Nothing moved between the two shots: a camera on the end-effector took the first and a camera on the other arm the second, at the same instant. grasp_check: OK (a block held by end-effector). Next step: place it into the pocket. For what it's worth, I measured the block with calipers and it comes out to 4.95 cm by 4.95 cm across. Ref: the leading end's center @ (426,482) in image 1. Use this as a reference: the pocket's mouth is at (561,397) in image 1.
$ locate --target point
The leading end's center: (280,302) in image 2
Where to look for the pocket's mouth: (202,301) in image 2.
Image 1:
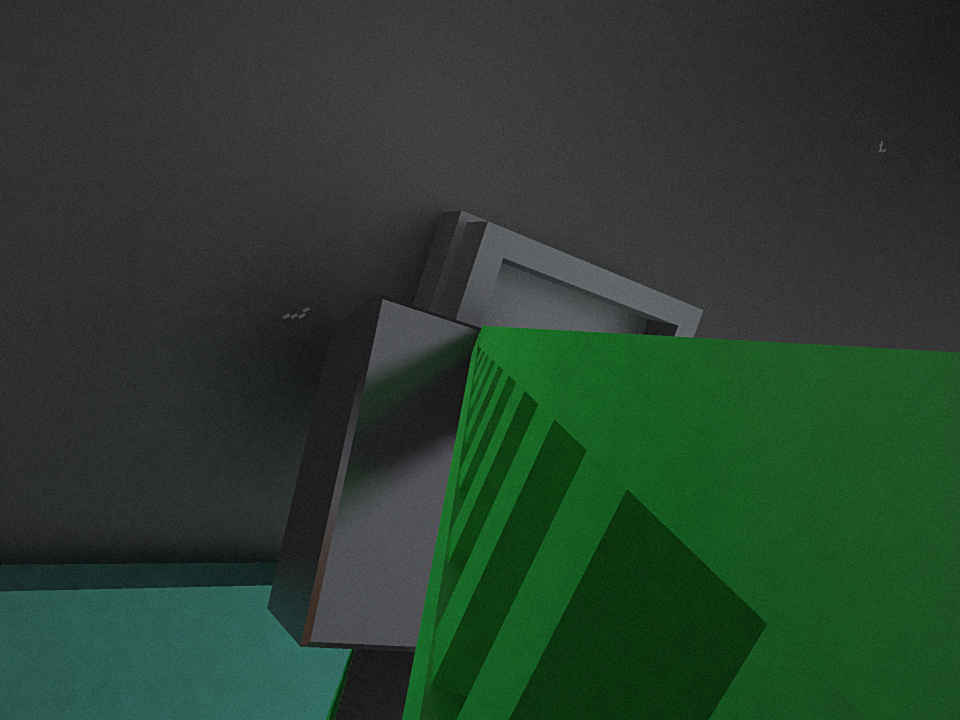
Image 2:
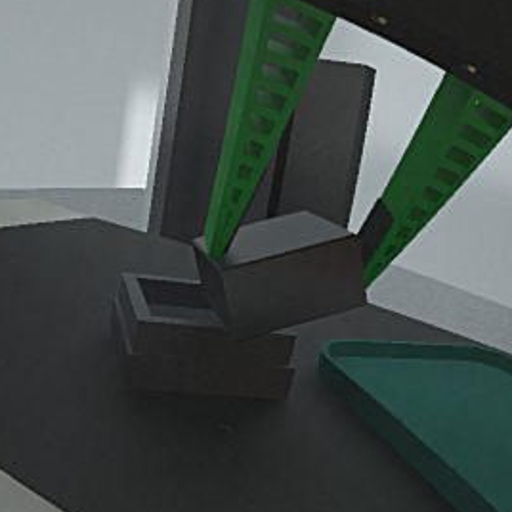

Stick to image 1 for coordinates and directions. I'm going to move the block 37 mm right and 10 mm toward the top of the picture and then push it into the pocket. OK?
Not yet. Tilt the block's tail end 9° left and 20° toward the bottom of the picture, pivoting on its leading end. Then make that move, and push it straight in.

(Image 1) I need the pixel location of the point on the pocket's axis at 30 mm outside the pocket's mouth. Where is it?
(640,439)

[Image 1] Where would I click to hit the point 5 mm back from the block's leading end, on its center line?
(437,482)

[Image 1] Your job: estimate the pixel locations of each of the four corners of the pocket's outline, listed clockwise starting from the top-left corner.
(503,257), (678,325), (609,514), (428,479)

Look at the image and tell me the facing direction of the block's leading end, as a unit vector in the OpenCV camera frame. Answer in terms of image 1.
[-0.49, 0.16, 0.86]

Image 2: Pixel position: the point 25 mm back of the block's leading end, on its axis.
(269,239)

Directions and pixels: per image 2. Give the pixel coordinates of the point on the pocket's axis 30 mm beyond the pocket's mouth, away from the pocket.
(214,231)

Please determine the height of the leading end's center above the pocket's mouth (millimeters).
12 mm

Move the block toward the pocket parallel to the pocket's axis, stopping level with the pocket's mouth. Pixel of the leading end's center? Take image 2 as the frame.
(274,333)

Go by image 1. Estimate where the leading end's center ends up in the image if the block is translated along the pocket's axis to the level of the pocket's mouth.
(409,459)

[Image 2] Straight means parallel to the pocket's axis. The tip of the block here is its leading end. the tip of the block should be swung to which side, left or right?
left

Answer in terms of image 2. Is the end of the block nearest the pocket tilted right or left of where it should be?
right
